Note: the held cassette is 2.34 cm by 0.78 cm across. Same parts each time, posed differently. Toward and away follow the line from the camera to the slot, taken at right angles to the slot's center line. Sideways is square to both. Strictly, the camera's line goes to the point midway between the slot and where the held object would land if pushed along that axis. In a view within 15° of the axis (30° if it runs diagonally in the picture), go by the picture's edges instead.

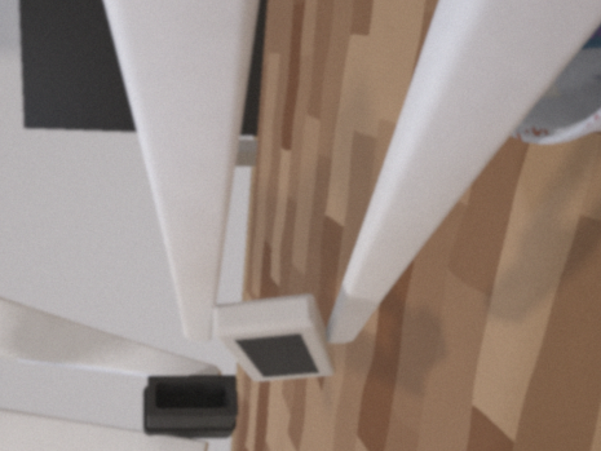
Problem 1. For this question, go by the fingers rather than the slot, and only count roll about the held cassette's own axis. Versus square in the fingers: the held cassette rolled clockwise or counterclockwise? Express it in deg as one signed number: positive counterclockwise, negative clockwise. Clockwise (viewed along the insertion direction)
0
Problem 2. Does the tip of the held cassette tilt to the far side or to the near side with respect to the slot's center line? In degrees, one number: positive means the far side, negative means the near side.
10
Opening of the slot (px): [192, 395]
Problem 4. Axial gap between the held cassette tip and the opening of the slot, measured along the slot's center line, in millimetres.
Can't tell exactly when looking along the axis: about 17 to 40 mm. A side view would help.

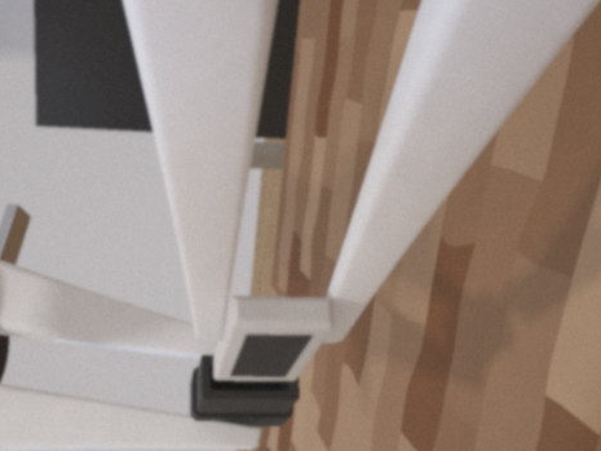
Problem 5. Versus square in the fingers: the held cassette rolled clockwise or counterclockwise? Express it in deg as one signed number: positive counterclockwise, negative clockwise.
0
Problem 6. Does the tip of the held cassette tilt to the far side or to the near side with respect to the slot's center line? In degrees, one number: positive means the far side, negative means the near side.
0
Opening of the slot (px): [250, 376]
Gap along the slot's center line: 8 mm

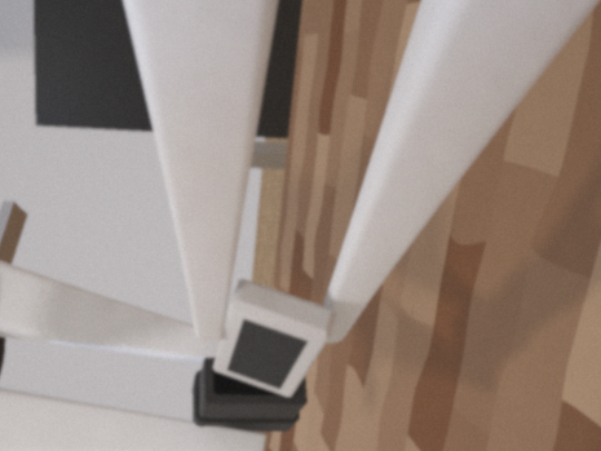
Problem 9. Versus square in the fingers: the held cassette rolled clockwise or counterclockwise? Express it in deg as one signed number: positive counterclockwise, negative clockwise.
-20
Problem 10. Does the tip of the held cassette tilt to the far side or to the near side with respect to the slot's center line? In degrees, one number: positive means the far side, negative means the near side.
-3
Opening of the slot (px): [255, 380]
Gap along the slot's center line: 0 mm

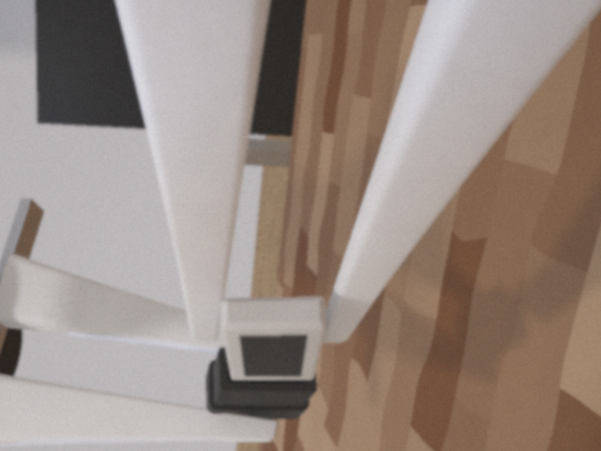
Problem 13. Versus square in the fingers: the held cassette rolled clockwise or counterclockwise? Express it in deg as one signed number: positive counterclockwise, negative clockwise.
-1
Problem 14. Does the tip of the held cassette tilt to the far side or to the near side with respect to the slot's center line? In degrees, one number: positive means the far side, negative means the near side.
5
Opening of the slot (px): [267, 369]
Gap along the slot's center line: 8 mm
